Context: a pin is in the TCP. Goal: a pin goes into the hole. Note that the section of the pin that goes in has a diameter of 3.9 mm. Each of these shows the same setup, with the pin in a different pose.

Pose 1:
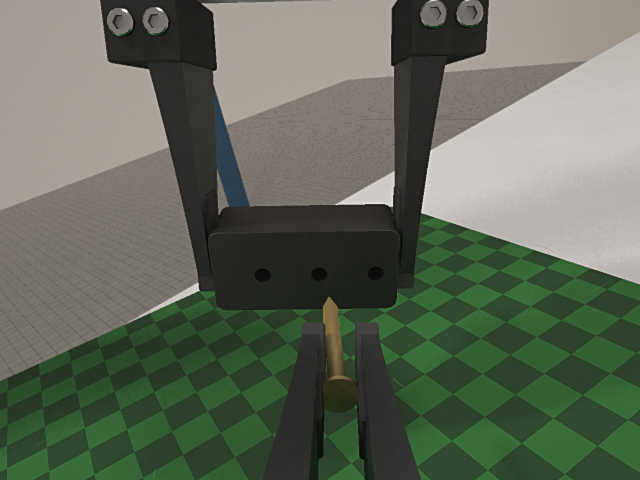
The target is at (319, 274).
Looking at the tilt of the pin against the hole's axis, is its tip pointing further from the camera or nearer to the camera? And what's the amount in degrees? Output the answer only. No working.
further, 3.7°
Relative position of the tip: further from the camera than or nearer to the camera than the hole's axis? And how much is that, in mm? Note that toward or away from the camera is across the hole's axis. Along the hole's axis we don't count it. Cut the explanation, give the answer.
further, 3.0 mm
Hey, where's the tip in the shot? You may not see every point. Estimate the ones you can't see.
(329, 297)
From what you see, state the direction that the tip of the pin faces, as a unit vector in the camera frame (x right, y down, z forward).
[-0.03, -0.39, 0.92]

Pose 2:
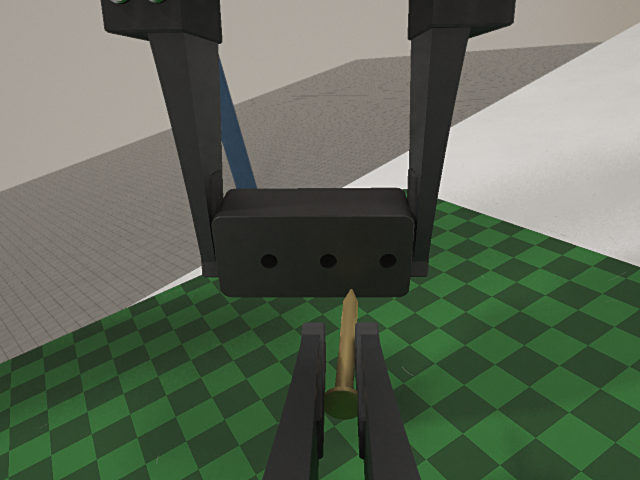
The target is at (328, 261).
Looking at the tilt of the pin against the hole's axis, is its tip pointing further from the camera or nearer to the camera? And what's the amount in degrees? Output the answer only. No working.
nearer, 1.6°
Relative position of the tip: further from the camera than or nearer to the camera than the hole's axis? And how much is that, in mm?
further, 7.1 mm
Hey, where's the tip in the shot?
(351, 289)
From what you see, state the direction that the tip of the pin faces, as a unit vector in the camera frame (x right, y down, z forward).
[0.10, -0.51, 0.86]

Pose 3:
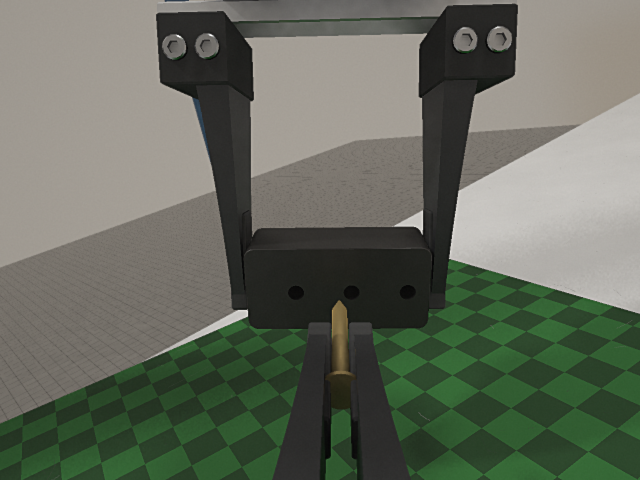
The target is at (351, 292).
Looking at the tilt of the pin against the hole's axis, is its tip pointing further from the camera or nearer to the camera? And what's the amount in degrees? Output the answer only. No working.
further, 0.3°
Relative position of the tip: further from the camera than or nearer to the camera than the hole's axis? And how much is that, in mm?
nearer, 0.9 mm
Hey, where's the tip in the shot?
(339, 301)
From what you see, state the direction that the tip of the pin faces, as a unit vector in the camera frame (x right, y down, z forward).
[0.03, -0.34, 0.94]
